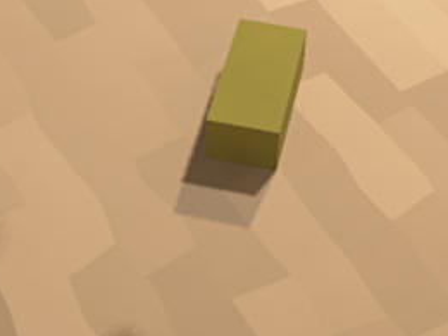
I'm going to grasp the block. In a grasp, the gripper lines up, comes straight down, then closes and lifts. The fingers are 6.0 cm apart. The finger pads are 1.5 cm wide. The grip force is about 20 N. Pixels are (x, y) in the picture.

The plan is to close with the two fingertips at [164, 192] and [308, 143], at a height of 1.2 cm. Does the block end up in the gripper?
No
